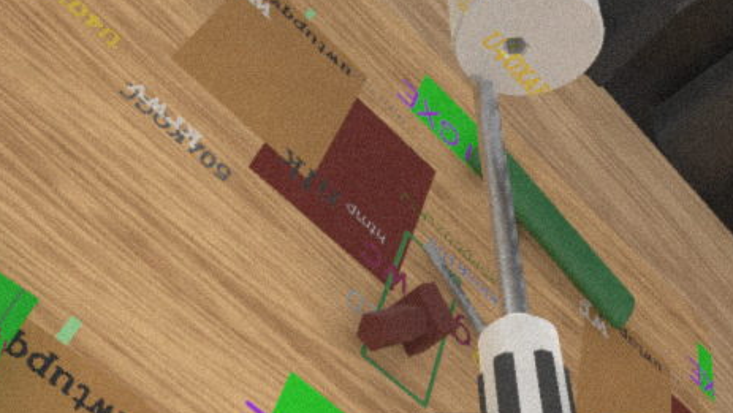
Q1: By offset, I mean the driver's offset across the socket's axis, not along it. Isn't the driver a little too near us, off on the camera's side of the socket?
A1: No
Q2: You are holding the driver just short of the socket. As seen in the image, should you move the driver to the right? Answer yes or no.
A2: Yes
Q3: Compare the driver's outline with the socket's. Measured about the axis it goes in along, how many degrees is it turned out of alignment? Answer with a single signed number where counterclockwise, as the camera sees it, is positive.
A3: -11 degrees
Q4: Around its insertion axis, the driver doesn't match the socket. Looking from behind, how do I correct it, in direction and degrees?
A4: Counter-clockwise by 11°
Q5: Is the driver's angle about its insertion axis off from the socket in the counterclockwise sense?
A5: No.
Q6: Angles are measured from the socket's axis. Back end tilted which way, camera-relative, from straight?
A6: Toward the camera.
